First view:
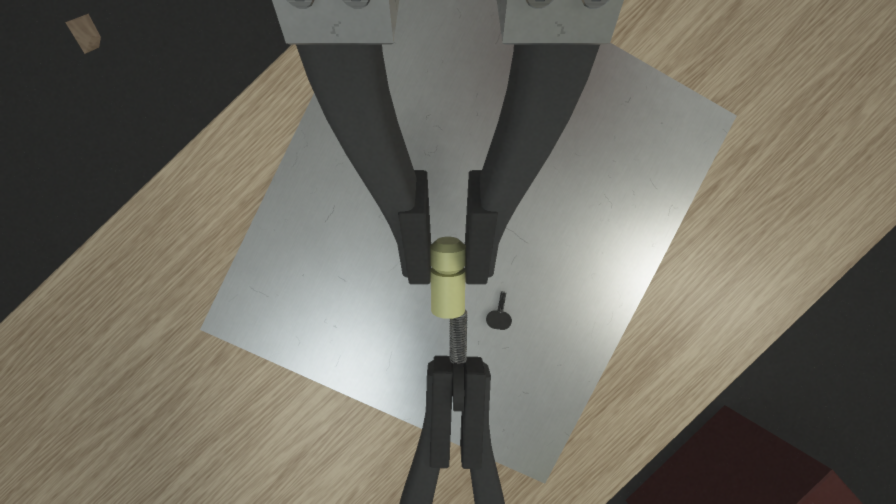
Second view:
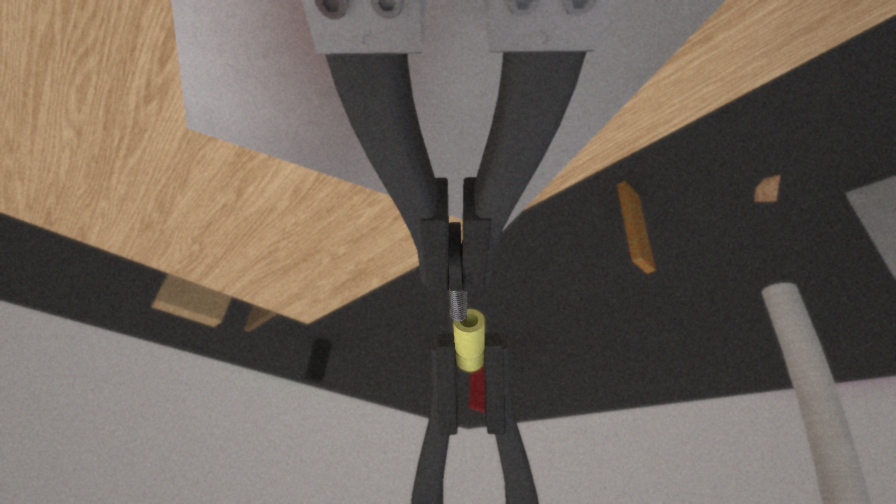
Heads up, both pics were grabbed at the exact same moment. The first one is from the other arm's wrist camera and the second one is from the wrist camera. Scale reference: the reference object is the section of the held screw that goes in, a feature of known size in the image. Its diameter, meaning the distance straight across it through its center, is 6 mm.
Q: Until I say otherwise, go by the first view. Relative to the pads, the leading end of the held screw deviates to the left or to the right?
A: Left
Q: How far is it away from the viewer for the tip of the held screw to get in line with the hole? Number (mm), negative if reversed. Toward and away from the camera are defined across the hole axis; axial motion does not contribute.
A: -1.3
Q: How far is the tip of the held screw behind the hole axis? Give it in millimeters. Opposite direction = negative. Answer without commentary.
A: 1.3
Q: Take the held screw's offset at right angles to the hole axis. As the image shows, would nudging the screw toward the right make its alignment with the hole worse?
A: Yes
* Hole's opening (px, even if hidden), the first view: (447, 309)
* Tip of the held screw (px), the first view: (458, 311)
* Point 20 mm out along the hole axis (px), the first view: (447, 361)
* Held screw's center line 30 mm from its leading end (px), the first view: (457, 385)
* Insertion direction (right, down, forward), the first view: [0.00, -0.93, -0.37]
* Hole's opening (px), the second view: (468, 320)
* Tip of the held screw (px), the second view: (458, 315)
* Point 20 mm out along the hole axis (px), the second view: (467, 278)
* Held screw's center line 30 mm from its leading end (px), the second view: (455, 248)
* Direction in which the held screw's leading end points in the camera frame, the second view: [0.05, 0.78, 0.63]
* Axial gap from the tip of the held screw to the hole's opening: 1.4 mm
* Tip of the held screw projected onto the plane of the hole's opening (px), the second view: (459, 317)
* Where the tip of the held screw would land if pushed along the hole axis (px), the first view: (458, 308)
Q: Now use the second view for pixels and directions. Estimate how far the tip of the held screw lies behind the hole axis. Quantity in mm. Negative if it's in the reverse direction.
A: 1.3
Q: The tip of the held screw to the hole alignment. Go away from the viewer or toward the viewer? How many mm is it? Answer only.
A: Toward, 1.3 mm
